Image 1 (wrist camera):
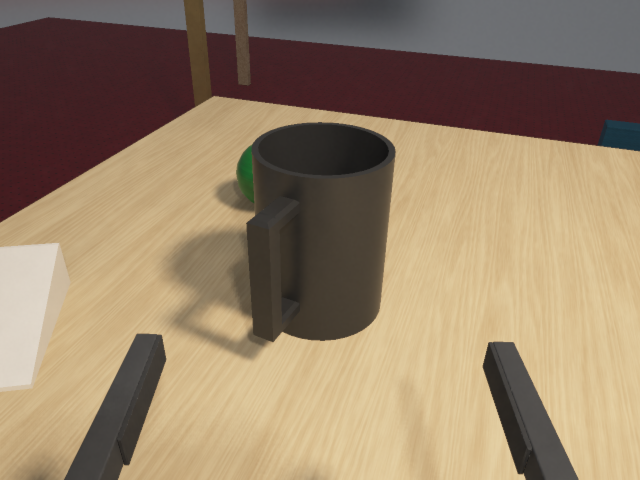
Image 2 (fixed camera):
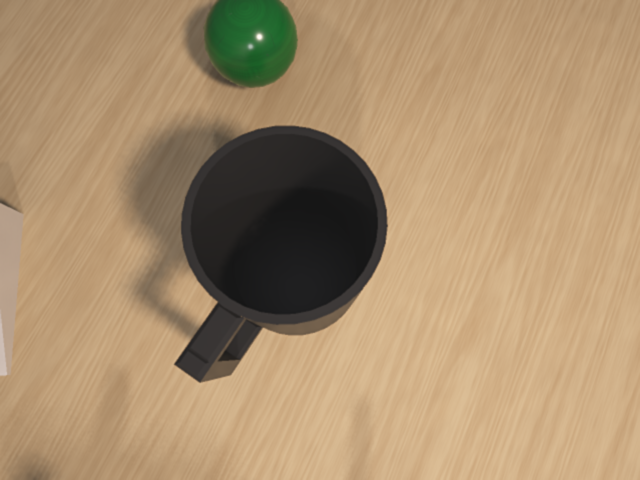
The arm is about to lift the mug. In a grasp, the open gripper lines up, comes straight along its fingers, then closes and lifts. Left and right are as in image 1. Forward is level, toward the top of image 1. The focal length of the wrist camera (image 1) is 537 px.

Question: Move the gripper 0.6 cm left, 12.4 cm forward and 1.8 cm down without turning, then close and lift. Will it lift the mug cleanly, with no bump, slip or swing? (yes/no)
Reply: yes
